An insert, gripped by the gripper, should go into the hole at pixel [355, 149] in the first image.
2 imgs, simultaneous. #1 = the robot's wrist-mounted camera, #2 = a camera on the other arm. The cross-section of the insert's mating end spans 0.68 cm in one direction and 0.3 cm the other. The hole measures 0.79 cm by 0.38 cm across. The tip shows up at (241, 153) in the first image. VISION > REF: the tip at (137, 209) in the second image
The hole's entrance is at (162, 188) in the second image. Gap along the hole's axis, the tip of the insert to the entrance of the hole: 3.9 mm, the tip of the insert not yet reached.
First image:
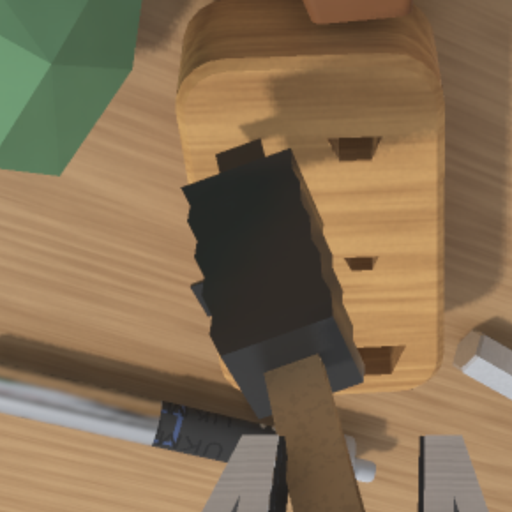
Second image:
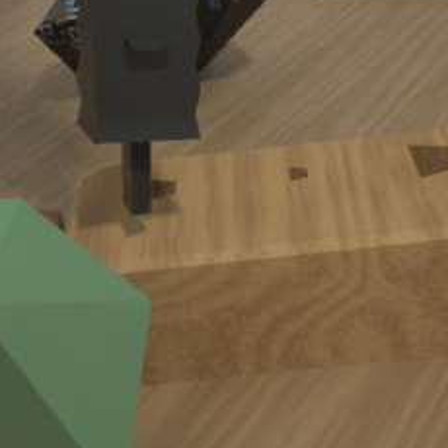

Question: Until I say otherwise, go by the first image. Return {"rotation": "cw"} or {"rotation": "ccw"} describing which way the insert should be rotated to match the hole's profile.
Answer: {"rotation": "cw"}
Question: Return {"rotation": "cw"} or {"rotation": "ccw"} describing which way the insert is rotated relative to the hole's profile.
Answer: {"rotation": "ccw"}
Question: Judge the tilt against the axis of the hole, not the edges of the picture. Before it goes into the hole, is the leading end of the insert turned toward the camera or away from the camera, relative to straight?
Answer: toward
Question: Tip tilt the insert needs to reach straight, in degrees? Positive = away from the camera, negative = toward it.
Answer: +6°
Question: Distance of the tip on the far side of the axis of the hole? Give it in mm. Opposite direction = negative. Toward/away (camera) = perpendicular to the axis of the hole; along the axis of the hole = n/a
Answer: -1.3
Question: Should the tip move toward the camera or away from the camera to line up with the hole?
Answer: Away
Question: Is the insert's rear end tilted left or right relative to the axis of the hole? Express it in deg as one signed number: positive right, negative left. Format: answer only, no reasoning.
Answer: +10
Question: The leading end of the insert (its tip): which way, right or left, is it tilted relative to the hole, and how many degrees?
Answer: Left, 10°
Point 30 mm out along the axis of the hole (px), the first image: (363, 277)
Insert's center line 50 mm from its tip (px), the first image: (307, 424)
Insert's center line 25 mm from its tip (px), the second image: (136, 30)
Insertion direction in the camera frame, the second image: [0.11, 0.93, 0.35]
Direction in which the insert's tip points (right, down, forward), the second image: [0.00, 0.98, 0.19]
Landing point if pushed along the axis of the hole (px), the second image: (141, 234)
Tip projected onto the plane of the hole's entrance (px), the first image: (242, 138)
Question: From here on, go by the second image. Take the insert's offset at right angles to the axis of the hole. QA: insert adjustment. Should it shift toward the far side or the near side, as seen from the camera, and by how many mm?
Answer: Far side, 15.7 mm
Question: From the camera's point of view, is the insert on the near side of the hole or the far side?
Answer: The near side.
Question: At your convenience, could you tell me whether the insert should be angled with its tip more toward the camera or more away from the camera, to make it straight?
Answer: Away
